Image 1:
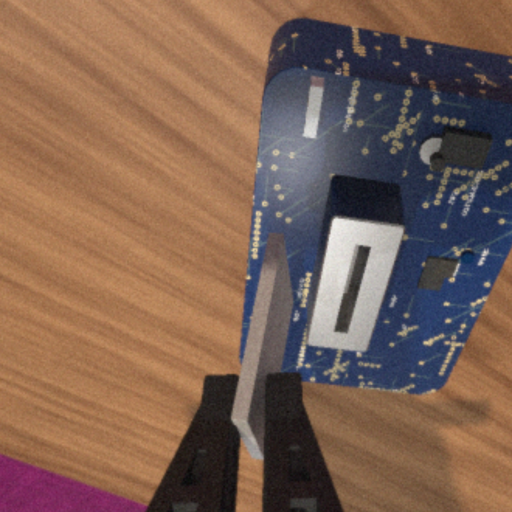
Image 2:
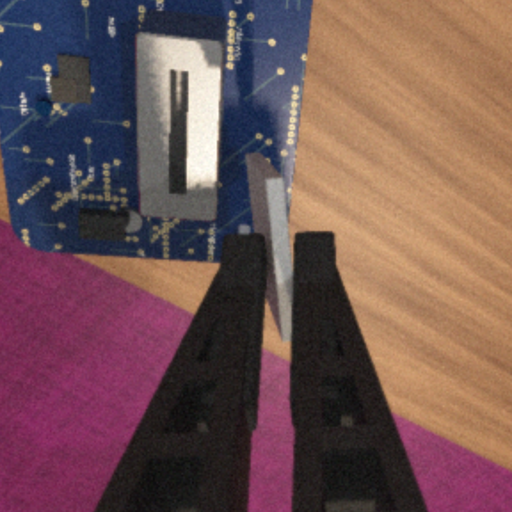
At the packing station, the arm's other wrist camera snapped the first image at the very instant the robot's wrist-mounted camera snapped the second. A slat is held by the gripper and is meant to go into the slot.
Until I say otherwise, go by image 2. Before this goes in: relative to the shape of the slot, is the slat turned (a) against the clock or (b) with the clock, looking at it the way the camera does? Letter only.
a
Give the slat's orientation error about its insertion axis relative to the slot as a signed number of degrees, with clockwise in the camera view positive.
-9°
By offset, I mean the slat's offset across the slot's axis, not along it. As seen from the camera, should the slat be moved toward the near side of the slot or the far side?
near
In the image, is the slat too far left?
No
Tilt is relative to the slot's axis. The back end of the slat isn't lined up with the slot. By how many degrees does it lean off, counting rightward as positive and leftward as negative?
+3°
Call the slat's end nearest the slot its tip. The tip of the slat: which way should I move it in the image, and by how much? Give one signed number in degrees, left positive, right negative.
-3°
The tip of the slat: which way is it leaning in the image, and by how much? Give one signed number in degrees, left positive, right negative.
3°
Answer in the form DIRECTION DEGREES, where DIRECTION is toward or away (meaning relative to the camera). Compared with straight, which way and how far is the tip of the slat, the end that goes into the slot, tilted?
away 21
